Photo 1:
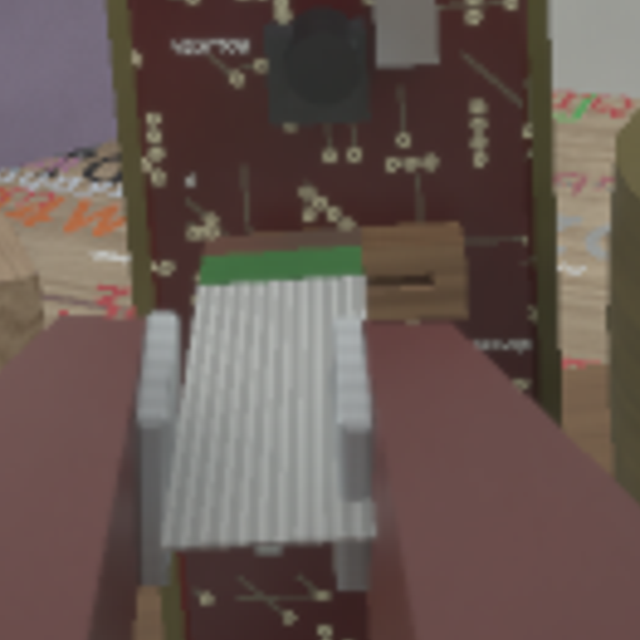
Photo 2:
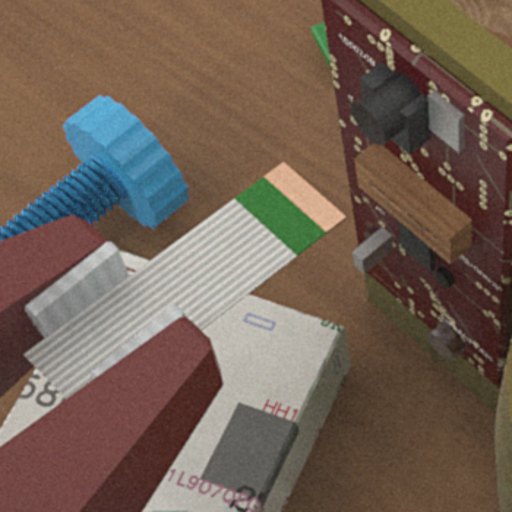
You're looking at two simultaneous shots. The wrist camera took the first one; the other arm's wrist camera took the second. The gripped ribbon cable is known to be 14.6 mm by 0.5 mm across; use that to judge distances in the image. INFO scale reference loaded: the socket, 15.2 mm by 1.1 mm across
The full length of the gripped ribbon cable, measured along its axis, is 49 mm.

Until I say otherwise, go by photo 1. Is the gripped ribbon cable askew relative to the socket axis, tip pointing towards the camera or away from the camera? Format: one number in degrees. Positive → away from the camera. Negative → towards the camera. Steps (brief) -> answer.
If it were straight, the gripped ribbon cable would be seen about 25° from end-on
It's seen about 24° from end-on
Its rear end leans 25 - 24 = 1° towards the camera, so its tip points away from the camera
Answer: +1
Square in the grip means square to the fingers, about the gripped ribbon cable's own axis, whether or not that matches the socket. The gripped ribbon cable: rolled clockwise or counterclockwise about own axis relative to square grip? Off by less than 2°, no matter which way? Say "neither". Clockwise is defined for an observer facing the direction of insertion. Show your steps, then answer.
Across its tip, its midline runs from x=207, y=240 to x=359, y=229
Square in the fingers, that would run from x=206, y=233 to x=359, y=237
So it's rolled about 6° counterclockwise
Answer: Counterclockwise
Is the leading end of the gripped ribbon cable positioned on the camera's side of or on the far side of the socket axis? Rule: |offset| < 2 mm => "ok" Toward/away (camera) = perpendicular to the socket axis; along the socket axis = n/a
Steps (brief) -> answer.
Photo 1: tip at x=282, y=235, socket at x=357, y=285
Photo 2: tip at x=314, y=189, socket at x=402, y=211
Let g be the gap along the axis, d the offset away from photo 1's camera, and s the offset to the right in photo 1
s ≈ -7.0 mm
In photo 1 it looks -5.1 mm out along the axis: 0.45 g + 0.89 d + 0.04 s = -5.1
In photo 2 it looks 8.4 mm out along the axis: 0.93 g + 0.32 d - 0.16 s = 8.4
Solving: g = 11.7 mm, d = -11.3 mm
Answer: Camera's side
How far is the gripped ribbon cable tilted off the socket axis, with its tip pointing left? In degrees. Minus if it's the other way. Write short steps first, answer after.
Tip at x=282, y=235
30 mm back along its center line: x=275, y=397
If it were straight, that would be at x=283, y=403
The difference has a component of 7.8 px left
At about 12.93 px/mm, that's 7.8 / 12.93 = 0.6 mm
Its rear end leans asin(0.6 / 30) = 1° that way, so its tip points right
Answer: -1
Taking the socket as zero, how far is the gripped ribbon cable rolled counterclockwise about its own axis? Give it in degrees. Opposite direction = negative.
+2
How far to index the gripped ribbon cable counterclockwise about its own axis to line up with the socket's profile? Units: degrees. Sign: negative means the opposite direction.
-2
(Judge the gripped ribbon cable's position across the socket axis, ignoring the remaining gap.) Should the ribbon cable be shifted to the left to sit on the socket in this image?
No
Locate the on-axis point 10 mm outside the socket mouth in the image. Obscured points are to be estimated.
x=361, y=333
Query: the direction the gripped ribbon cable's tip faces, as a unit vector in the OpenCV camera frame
[0.07, -0.22, 0.97]
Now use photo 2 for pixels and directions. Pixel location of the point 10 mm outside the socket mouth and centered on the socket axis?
x=358, y=248
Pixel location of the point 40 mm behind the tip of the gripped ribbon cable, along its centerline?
x=105, y=347
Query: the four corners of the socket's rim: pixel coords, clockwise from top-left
x=370, y=182, x=435, y=237, x=435, y=241, x=371, y=186
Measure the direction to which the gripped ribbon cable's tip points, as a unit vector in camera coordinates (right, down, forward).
[0.70, -0.62, 0.34]
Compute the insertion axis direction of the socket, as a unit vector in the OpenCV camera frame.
[0.69, -0.65, 0.33]
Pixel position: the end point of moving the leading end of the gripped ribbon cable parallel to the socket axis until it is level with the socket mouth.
x=369, y=146
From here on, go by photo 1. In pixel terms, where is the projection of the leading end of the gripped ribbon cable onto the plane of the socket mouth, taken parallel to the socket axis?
x=282, y=185
